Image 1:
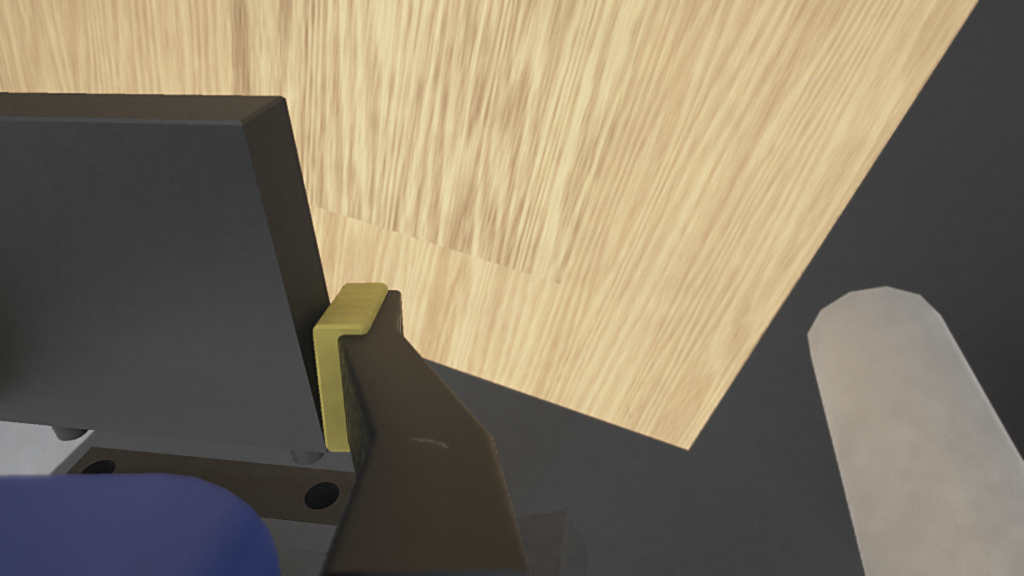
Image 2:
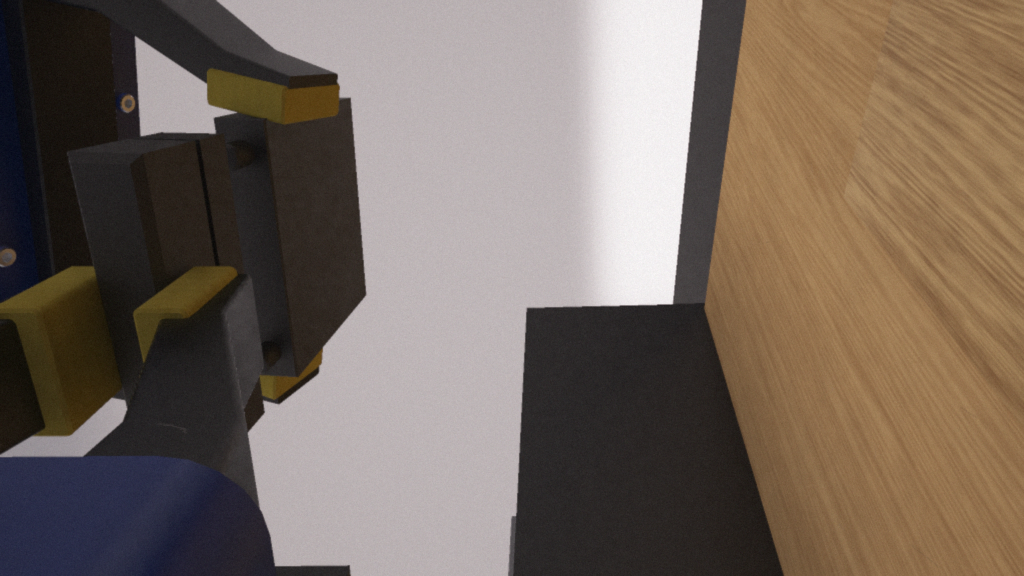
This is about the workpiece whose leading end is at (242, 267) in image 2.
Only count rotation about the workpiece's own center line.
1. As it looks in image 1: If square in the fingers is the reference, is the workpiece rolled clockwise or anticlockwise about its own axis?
Clockwise
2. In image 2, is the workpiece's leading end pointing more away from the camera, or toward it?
Toward
